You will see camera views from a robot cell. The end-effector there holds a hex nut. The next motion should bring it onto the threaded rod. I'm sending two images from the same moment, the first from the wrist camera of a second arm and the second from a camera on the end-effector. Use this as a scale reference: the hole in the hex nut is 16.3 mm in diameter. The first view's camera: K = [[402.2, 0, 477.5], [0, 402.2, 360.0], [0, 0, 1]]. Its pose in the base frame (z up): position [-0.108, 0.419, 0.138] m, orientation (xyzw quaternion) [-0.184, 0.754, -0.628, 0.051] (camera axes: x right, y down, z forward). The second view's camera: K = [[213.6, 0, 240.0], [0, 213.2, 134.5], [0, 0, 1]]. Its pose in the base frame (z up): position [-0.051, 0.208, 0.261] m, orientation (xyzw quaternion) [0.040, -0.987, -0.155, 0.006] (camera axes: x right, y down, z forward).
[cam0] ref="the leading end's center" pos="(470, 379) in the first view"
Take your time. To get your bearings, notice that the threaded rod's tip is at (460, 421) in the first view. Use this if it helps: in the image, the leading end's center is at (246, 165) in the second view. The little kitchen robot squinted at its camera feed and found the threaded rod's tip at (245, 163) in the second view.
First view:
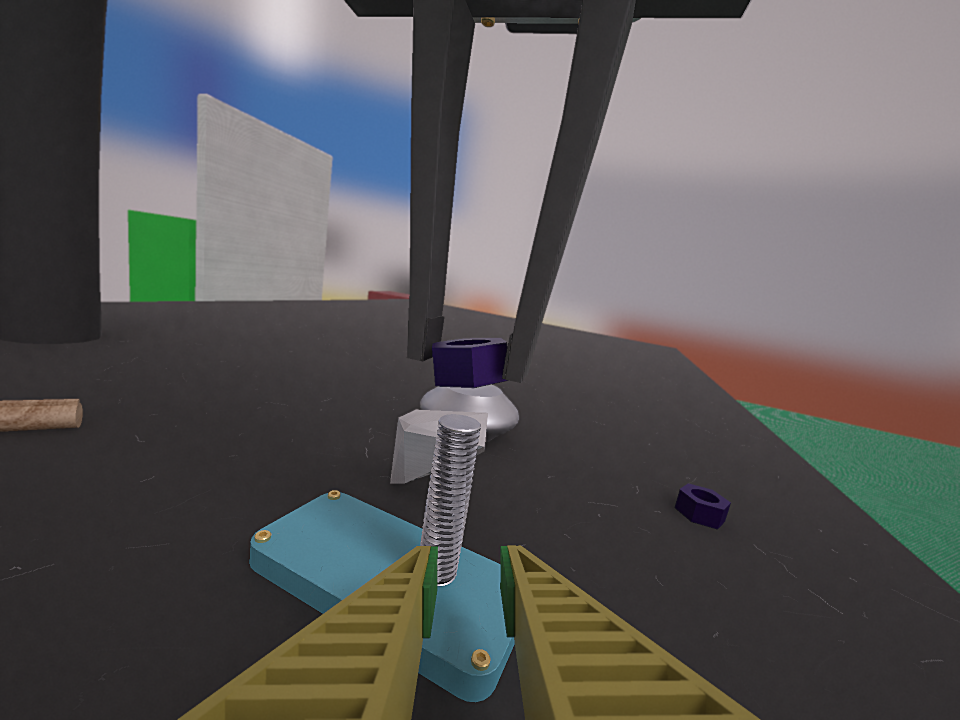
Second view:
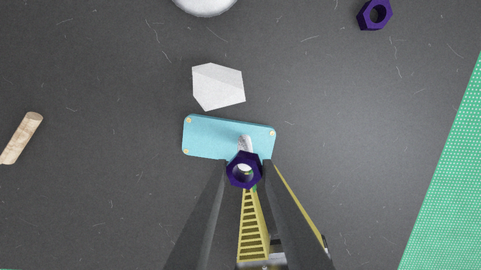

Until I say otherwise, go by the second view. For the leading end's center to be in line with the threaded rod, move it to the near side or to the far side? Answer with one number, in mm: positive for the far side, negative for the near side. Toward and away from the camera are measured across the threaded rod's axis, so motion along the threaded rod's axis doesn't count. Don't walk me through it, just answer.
5
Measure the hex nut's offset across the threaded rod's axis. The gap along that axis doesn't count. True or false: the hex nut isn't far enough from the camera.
True
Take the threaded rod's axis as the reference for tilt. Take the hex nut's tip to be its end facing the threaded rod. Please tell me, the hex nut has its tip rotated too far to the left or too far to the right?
Too far to the right.
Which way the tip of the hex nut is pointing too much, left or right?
It points too much to the right.
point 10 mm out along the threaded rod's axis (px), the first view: (464, 395)
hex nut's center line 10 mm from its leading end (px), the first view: (469, 352)
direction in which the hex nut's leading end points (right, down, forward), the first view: [0.06, 0.99, 0.16]
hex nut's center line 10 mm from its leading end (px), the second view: (243, 171)
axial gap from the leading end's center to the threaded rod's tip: 15 mm
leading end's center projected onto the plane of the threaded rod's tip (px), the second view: (245, 158)
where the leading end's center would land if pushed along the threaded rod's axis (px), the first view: (464, 417)
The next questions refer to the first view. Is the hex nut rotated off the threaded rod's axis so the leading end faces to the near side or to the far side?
near side
